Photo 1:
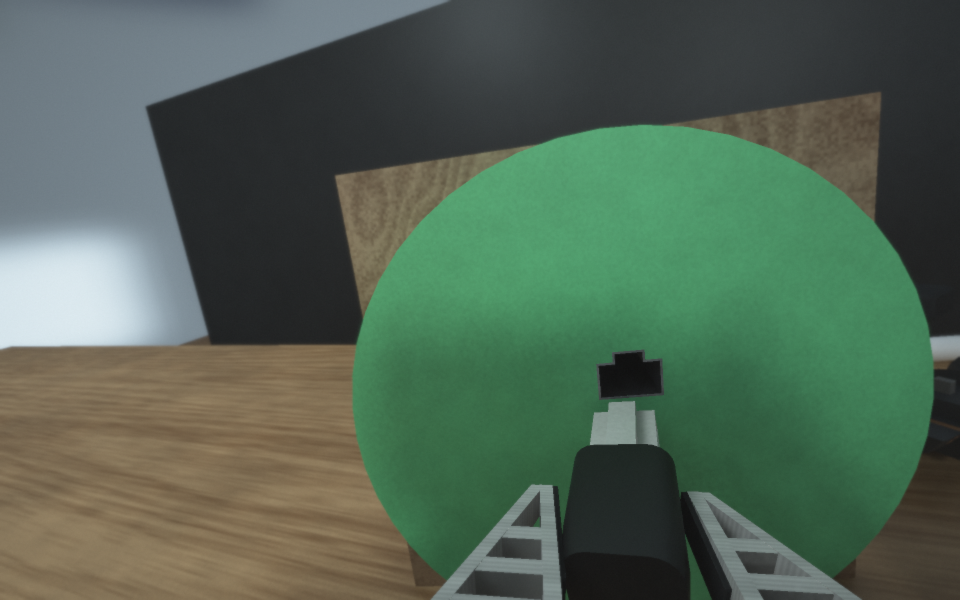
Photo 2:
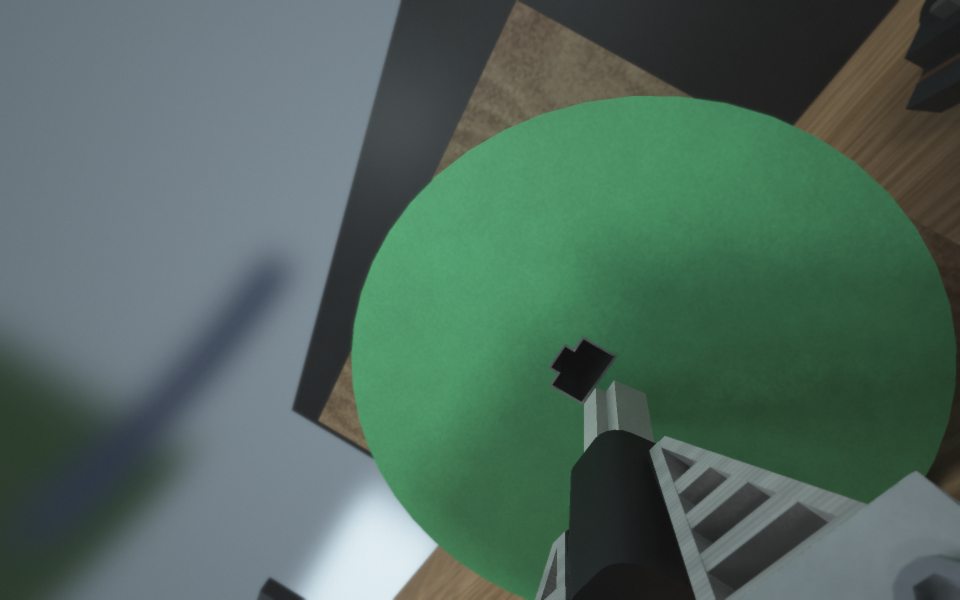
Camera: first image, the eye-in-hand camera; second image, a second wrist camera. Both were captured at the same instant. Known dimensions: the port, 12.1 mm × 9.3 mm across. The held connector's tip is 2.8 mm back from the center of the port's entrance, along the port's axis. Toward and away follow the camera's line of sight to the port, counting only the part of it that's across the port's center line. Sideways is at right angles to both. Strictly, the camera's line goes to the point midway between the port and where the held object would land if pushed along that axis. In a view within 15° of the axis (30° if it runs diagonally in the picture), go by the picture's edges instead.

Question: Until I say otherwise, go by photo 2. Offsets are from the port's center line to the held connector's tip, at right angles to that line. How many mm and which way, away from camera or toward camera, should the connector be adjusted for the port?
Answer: 7.0 mm toward the camera.

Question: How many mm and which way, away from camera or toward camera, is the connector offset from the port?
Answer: 7.0 mm away from the camera.

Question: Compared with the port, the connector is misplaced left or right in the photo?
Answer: Right

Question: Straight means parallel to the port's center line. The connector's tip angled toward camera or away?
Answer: toward

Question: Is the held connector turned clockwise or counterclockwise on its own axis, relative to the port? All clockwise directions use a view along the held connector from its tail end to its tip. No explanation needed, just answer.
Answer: Counterclockwise
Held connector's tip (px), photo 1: (625,424)
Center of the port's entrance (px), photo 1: (630,379)
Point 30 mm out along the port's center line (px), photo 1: (678,465)
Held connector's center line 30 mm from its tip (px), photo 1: (624,547)
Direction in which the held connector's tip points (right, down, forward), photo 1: [0.30, -0.33, 0.89]
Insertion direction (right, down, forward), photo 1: [0.11, -0.22, 0.97]
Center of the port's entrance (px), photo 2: (582,371)
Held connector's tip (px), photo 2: (614,405)
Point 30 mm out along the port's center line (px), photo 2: (589,459)
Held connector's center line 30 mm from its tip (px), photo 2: (627,550)
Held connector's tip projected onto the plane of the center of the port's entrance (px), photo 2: (613,399)
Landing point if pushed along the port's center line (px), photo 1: (623,418)

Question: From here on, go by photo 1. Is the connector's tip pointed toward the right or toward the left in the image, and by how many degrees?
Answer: Toward the right, 14°

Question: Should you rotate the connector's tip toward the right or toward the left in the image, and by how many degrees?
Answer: Toward the left, 14°

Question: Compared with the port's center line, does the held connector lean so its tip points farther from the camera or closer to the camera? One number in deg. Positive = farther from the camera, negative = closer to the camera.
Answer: -1
